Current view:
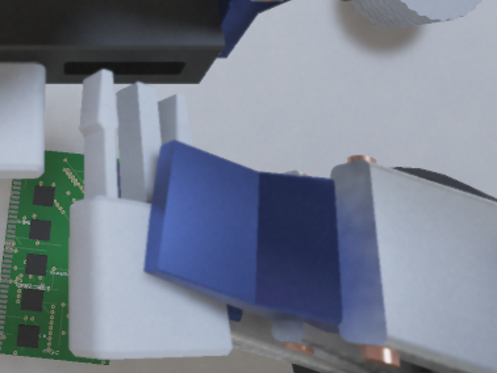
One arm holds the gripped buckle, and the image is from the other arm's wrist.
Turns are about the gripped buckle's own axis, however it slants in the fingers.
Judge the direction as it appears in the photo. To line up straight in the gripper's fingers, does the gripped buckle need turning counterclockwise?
Yes
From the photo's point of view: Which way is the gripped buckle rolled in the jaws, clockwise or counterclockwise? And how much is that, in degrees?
13° clockwise
